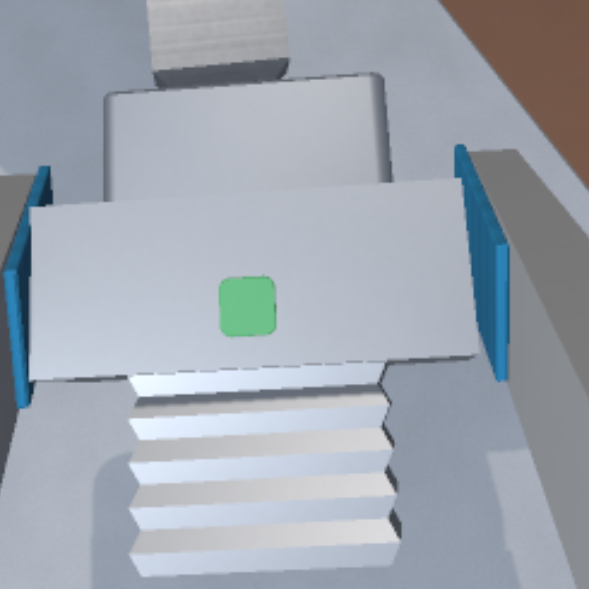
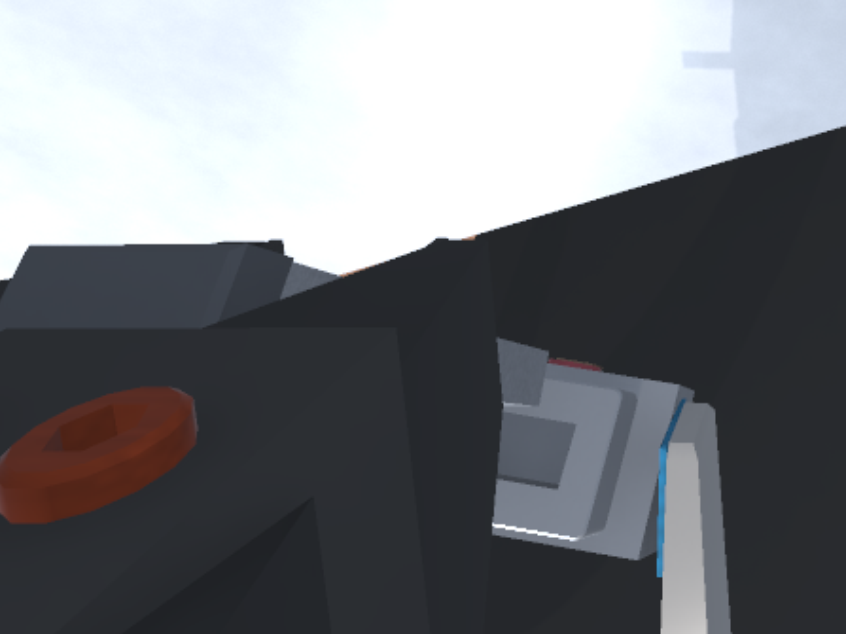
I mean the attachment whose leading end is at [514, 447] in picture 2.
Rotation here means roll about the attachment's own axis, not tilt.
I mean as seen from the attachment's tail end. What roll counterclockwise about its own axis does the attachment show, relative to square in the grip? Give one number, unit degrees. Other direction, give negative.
6

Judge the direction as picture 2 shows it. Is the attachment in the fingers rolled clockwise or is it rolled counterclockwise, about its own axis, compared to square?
Clockwise
